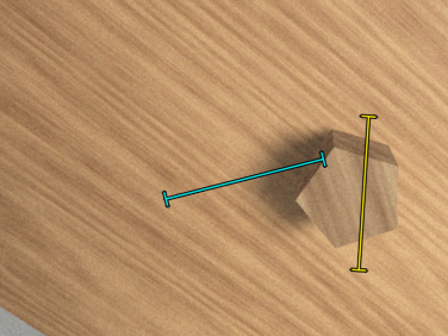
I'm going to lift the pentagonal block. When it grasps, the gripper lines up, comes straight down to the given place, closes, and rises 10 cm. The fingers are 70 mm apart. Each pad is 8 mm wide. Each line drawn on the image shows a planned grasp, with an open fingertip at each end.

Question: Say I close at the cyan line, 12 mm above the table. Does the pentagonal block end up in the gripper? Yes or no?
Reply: No
